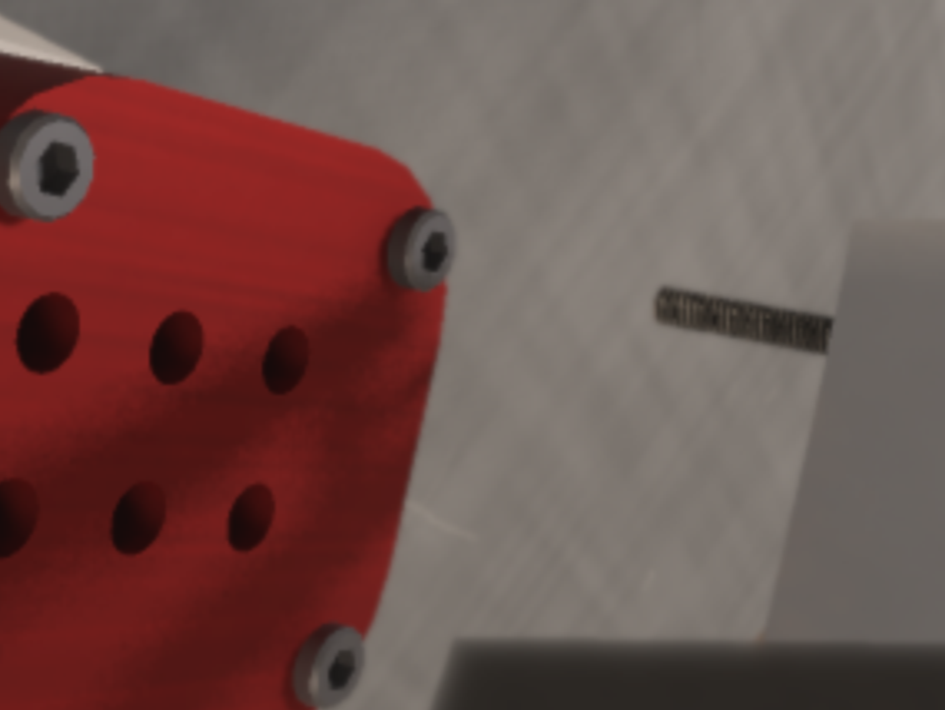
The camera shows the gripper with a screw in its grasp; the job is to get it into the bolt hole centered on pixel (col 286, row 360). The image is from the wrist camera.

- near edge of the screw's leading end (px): (652,301)
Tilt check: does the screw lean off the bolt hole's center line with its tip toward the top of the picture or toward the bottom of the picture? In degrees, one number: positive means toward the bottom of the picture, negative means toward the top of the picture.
+1
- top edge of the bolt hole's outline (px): (294,325)
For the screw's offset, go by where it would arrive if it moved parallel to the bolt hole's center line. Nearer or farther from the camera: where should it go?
nearer
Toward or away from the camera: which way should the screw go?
Toward the camera
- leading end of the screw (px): (662,304)
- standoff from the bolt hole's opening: 9 mm
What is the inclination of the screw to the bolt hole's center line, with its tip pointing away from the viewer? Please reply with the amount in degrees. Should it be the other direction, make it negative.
+2
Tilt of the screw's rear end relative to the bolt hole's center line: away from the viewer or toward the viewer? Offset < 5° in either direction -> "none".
none
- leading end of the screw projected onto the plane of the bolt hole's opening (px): (558,281)
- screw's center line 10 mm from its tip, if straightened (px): (786,331)
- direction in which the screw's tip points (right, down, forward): [-0.92, -0.17, 0.36]
